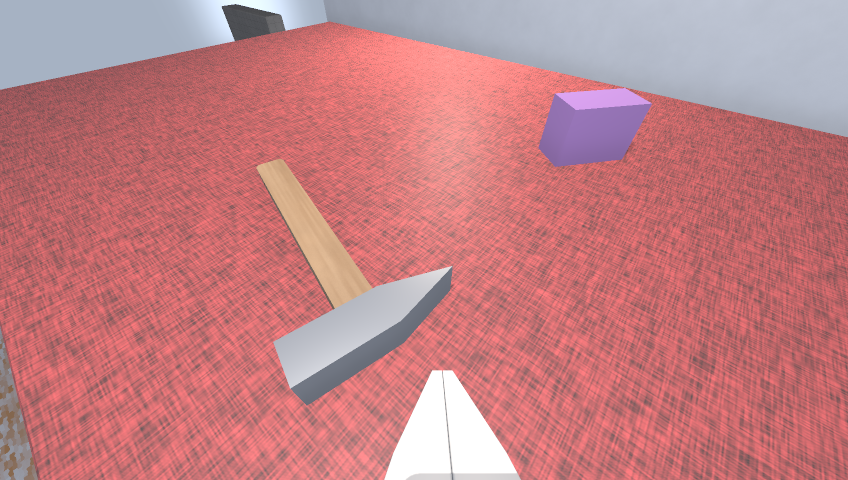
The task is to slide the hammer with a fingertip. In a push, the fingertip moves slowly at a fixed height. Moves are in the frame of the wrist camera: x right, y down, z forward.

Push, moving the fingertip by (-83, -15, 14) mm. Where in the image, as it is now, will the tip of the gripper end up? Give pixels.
(301, 343)

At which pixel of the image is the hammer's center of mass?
(356, 316)

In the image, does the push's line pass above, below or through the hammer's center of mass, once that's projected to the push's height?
Below it

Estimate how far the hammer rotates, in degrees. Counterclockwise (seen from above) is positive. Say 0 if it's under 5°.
-23

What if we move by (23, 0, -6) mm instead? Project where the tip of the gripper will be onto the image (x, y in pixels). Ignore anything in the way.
(485, 384)
